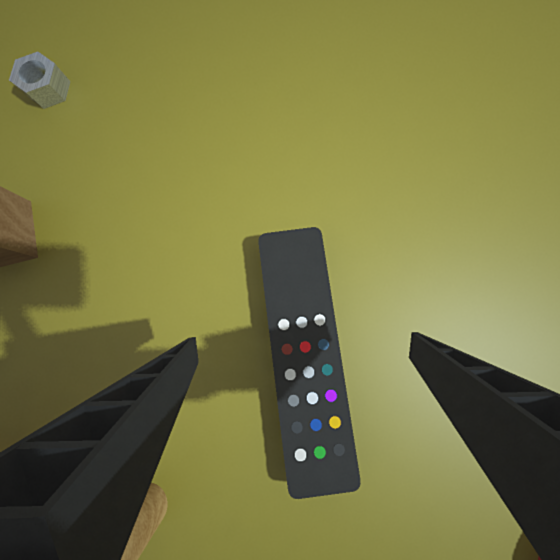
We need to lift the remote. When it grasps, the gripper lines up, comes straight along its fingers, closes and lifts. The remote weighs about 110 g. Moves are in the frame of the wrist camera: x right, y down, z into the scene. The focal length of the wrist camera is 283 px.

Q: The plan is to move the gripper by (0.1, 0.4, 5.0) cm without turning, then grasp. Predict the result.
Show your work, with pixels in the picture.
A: Open fingertips: (220, 337) and (377, 333)
Their height above the table: 1.6 cm
Way in: clear.
The fingers overlap it by 0.5 cm from their tips.
Width at the pads: 4.6 cm
Once gripped, the pads press on it about 10° from head-on.
Weight: about 110 g
Center of mass: (305, 351)
The pads can hold that.
Answer: It's held firmly, and lifts cleanly.
